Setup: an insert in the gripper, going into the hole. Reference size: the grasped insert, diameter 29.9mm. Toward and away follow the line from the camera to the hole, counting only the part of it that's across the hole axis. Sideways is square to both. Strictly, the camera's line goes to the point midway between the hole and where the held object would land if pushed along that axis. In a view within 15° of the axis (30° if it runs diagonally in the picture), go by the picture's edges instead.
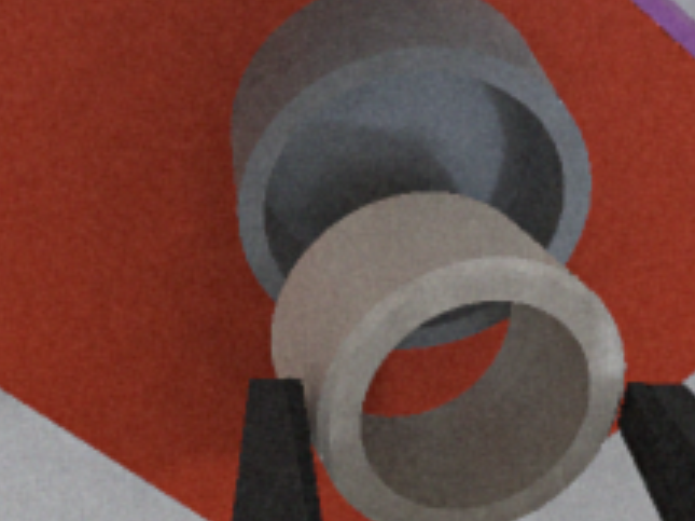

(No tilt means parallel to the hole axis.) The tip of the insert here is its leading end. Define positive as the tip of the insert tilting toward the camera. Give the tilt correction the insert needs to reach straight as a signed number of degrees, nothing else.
4.2

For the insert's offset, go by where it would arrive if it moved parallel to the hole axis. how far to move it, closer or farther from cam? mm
closer, 9.1 mm

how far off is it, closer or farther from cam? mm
farther, 9.1 mm

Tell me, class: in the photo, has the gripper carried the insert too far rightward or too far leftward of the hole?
It has carried it too far leftward.

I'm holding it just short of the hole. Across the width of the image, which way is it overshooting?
To the left.

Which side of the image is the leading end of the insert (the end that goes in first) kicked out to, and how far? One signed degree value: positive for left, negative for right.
12.6°
